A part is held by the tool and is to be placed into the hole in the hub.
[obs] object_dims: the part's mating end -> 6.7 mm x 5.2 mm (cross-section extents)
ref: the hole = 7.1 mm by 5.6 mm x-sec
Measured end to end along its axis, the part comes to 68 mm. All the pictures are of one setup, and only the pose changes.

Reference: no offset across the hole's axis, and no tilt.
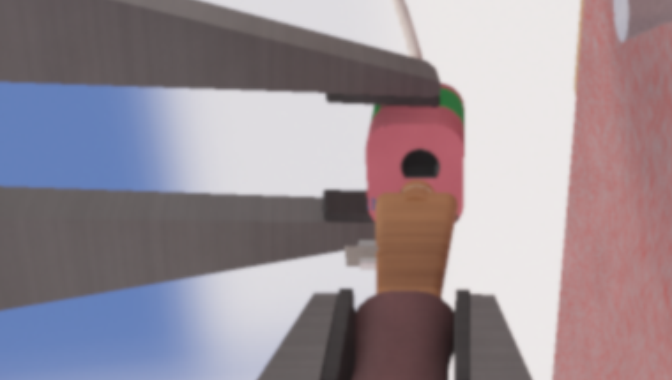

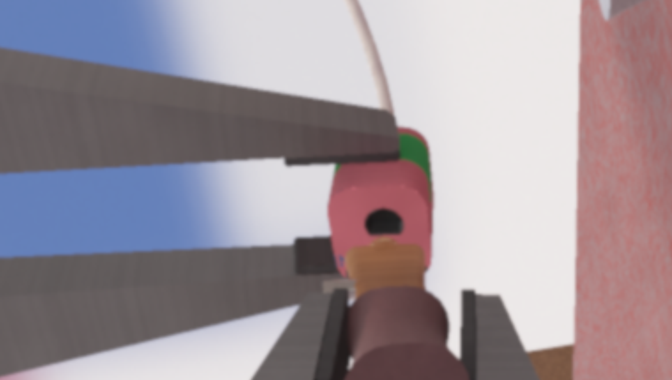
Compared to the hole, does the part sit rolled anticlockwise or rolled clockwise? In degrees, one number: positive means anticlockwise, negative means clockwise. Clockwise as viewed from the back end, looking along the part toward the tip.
-4
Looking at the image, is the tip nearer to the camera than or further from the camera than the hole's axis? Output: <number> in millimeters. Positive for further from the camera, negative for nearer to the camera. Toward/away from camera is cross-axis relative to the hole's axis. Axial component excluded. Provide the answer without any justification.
2.4
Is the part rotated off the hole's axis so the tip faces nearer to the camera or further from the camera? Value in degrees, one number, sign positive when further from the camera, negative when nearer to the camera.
21
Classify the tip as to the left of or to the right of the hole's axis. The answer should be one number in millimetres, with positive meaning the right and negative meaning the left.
0.5
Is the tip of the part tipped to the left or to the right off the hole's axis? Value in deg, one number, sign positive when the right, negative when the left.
-4
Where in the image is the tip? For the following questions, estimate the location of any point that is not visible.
(384, 252)
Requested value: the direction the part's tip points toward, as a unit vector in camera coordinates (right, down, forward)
[-0.09, -0.36, 0.93]

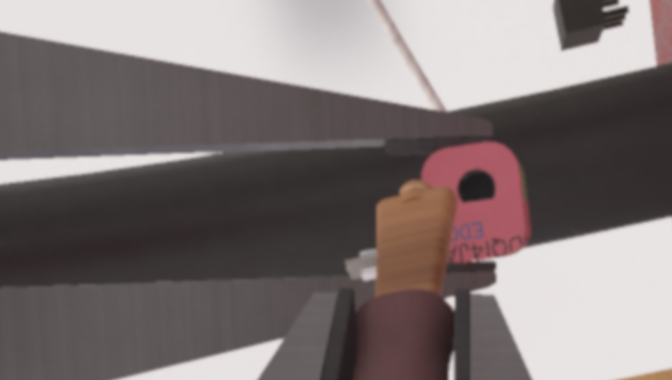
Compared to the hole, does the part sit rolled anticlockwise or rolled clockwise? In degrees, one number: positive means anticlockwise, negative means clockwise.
4
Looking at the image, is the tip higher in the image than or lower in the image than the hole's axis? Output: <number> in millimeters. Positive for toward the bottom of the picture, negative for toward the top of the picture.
1.4
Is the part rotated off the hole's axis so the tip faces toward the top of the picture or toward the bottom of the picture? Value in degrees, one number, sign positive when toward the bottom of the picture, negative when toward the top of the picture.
-29
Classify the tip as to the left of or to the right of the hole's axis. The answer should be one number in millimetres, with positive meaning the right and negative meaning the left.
-9.5
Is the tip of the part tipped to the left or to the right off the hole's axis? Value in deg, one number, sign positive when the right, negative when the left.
-6
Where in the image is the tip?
(418, 192)
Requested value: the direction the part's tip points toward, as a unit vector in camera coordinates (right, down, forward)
[0.03, -0.59, 0.81]

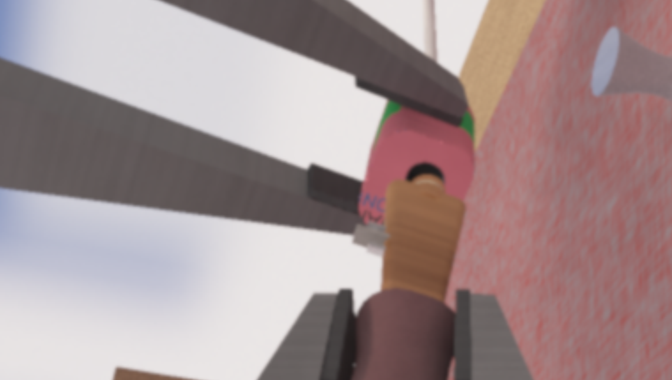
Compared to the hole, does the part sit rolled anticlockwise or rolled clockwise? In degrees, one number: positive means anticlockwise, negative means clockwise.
1
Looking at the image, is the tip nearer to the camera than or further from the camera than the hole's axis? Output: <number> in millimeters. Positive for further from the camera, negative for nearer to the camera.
-2.8
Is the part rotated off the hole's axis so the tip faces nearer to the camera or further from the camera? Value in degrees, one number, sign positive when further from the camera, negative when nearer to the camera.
0
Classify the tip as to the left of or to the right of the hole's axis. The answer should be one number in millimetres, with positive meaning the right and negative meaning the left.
0.7
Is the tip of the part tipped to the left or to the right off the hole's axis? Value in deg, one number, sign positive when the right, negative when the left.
1
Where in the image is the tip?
(428, 187)
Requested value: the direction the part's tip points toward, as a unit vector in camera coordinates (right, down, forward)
[0.06, -0.61, 0.79]

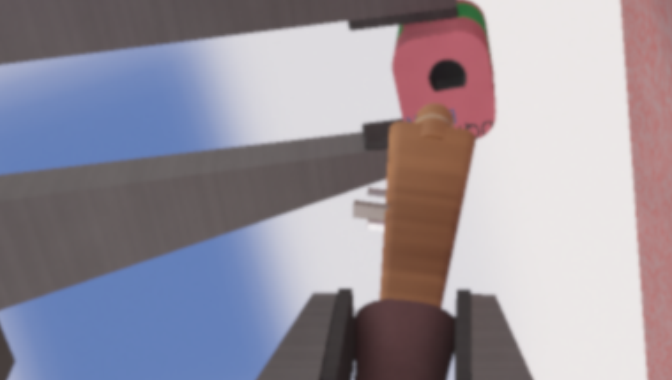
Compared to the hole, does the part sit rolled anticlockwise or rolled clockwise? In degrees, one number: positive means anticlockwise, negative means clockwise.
-17
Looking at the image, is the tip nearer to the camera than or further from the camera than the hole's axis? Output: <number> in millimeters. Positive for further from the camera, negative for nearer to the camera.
-3.7
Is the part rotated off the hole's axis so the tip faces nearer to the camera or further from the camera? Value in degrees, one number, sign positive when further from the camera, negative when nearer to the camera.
-22
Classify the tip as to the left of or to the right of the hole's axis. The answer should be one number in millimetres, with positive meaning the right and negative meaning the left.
-1.8
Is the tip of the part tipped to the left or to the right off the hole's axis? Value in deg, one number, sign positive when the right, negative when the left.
3
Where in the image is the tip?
(435, 114)
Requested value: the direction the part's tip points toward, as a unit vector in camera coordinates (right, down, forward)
[0.09, -0.84, 0.53]

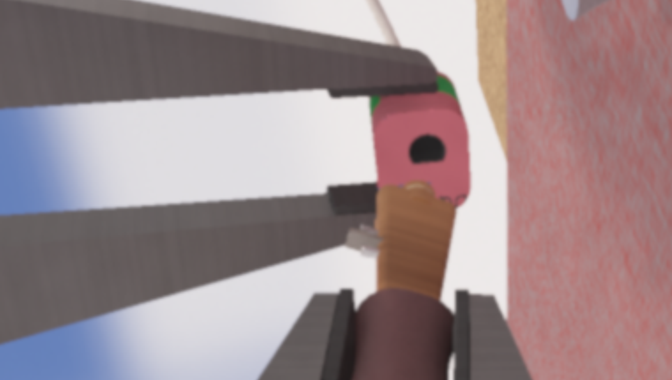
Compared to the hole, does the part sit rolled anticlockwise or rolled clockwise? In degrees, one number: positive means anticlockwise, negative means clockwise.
-22
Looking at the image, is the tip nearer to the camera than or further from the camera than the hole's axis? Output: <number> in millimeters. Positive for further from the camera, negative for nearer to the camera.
-0.7
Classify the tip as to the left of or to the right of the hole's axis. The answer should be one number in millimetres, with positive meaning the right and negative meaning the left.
-3.3
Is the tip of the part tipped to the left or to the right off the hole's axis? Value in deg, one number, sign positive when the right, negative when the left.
7
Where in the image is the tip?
(417, 192)
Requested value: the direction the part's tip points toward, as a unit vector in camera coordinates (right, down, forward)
[0.03, -0.59, 0.81]
